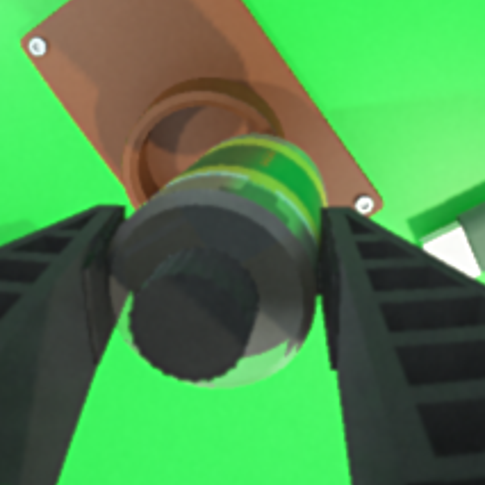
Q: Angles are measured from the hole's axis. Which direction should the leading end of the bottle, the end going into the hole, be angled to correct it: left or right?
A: left
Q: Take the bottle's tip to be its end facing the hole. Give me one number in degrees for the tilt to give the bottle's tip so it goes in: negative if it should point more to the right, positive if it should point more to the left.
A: +7°
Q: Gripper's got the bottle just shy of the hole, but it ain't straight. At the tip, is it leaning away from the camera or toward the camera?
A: Away
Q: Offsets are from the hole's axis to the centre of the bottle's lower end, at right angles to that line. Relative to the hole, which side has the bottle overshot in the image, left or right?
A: Right
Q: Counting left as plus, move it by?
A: 15.3 mm
